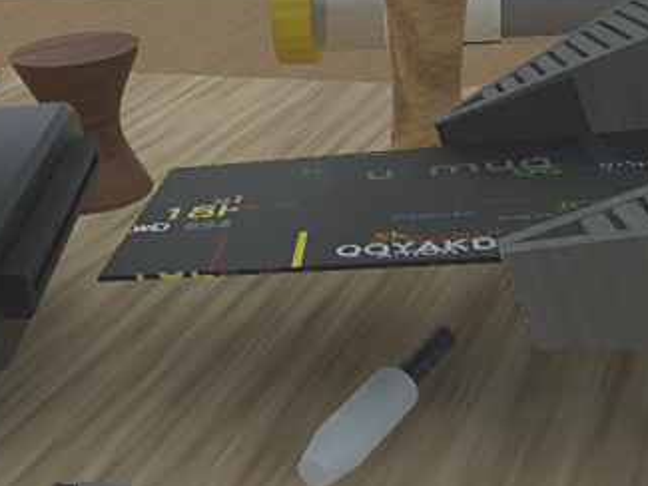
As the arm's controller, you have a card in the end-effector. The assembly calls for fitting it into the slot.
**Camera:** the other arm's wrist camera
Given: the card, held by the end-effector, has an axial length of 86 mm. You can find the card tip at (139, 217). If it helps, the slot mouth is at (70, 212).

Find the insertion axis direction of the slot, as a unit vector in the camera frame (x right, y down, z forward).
[-0.97, 0.05, 0.23]
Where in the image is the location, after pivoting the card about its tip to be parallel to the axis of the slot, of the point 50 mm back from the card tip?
(460, 201)
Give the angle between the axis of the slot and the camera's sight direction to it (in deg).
77°
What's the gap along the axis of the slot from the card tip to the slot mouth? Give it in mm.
11.4 mm
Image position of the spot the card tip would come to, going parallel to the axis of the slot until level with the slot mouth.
(71, 220)
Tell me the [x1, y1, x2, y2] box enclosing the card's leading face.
[99, 170, 169, 278]
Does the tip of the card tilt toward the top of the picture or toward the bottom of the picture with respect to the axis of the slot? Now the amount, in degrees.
Down, 1°
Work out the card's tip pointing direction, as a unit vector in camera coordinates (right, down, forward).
[-0.95, 0.07, 0.32]
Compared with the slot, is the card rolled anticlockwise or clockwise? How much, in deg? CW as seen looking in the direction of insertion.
Clockwise, 5°
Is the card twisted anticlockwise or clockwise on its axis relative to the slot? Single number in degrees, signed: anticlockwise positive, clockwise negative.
-5
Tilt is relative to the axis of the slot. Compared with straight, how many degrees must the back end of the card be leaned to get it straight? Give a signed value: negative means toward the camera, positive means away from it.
+5°
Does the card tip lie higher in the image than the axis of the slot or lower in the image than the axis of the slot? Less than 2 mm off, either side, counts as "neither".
neither
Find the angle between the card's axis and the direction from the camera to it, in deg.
75°
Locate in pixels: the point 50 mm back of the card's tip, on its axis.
(462, 195)
